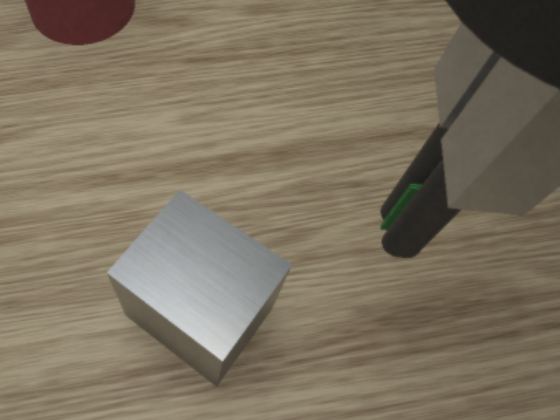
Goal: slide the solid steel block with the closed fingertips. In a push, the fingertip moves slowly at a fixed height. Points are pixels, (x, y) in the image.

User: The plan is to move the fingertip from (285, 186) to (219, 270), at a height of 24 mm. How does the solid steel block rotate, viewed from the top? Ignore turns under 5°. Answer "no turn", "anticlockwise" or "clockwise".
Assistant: no turn
